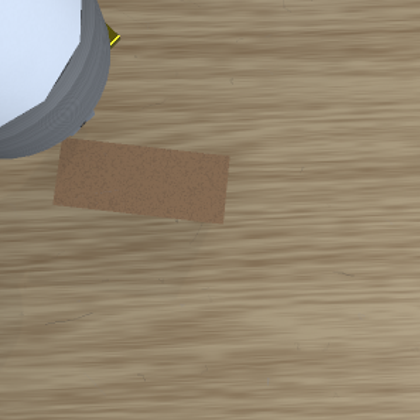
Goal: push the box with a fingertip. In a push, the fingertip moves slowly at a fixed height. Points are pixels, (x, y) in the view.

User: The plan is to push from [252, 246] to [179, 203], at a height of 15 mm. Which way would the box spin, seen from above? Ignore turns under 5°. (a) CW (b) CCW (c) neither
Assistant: c

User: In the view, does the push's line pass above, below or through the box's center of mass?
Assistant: Through it

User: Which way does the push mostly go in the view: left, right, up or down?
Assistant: left
